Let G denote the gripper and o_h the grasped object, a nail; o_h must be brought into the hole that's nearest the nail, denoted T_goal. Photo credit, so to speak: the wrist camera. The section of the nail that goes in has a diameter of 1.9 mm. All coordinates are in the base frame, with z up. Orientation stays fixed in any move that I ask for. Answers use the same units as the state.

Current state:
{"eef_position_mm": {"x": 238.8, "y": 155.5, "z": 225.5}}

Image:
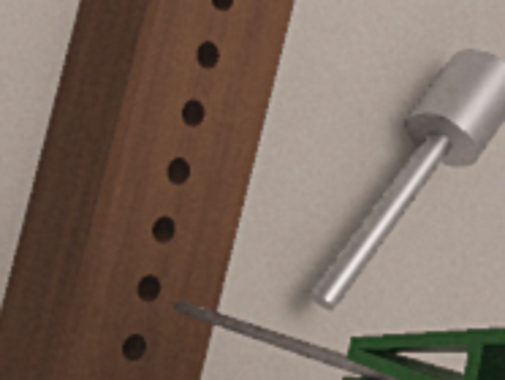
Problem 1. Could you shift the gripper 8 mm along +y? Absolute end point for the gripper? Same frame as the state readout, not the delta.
{"x": 238.8, "y": 163.5, "z": 225.5}
